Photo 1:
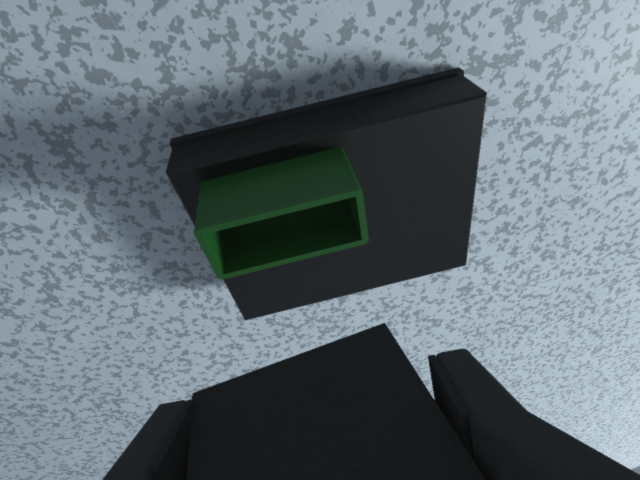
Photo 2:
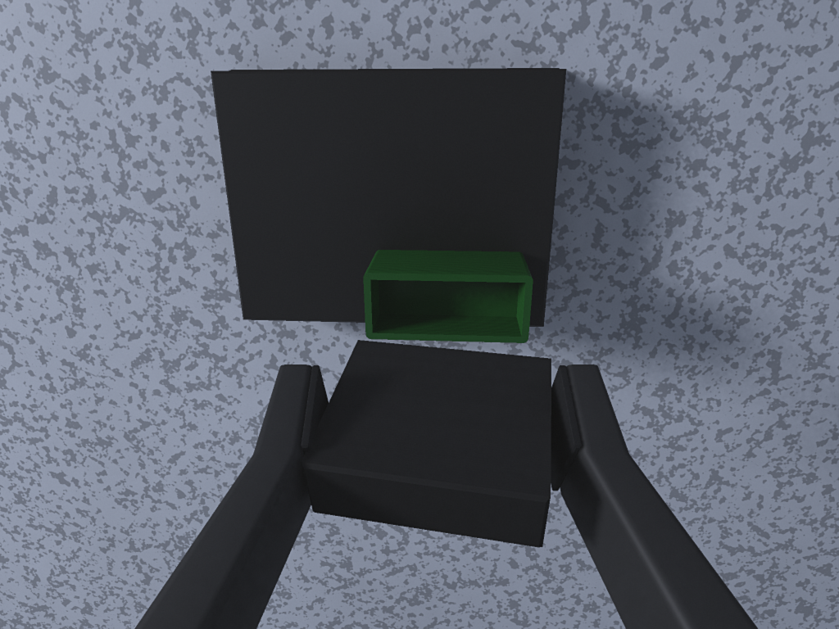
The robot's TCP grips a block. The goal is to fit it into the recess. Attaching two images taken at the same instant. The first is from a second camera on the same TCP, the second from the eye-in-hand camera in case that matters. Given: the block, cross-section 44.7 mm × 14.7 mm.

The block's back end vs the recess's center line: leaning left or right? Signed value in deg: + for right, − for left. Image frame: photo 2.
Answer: -7
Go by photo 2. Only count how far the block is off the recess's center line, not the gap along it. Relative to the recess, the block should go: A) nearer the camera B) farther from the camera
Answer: B
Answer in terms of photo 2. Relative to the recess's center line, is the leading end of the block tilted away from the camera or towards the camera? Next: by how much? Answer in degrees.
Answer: 14 degrees towards
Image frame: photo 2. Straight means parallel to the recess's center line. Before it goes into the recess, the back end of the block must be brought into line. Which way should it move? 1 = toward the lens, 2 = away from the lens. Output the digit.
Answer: 1
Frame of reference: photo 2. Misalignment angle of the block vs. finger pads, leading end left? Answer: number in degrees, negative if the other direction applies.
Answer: -11
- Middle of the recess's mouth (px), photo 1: (286, 237)
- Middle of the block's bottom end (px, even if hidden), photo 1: (299, 376)
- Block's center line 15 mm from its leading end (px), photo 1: (314, 433)
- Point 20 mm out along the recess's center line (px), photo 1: (293, 283)
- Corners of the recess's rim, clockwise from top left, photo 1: (202, 234), (355, 196), (362, 239), (223, 274)
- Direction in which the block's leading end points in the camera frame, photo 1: [-0.24, -0.42, 0.87]
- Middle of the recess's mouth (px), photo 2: (446, 308)
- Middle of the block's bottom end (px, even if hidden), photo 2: (452, 371)
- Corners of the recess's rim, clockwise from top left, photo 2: (370, 279), (525, 282), (521, 336), (372, 333)
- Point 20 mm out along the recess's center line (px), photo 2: (445, 333)
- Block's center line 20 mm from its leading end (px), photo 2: (438, 433)
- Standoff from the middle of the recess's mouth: 47.0 mm
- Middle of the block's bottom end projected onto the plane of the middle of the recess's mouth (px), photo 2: (453, 301)
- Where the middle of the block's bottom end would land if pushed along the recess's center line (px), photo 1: (281, 244)
